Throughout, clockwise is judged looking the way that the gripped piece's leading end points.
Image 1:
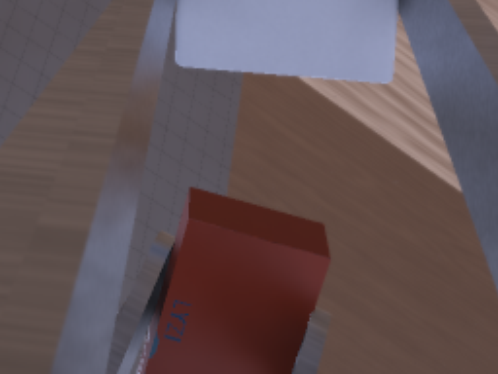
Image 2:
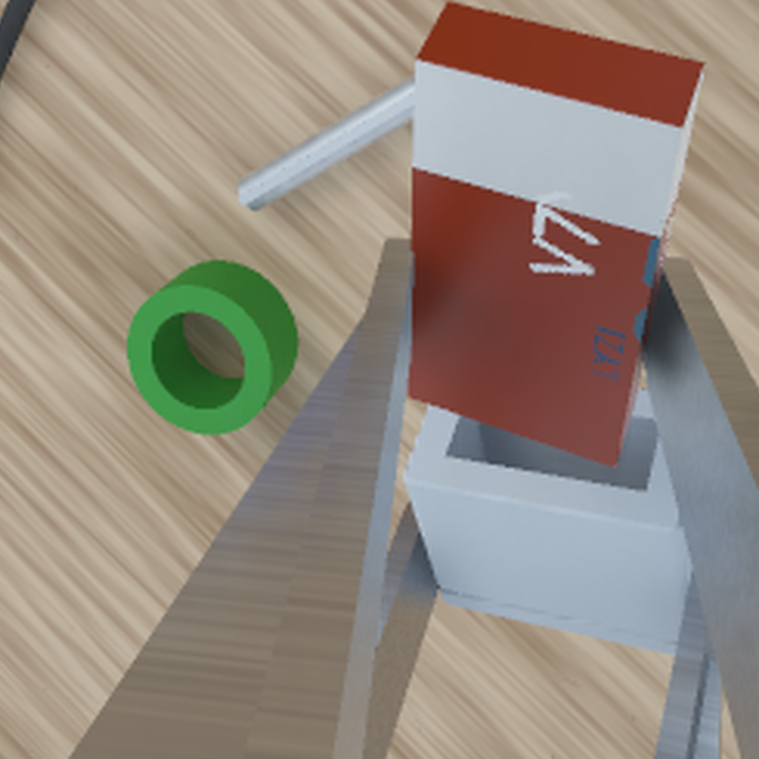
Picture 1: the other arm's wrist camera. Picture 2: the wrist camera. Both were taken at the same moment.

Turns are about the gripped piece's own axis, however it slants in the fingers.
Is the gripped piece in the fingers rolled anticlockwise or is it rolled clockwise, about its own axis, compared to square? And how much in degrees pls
clockwise, 16.4°
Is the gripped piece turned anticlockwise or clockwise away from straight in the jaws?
clockwise
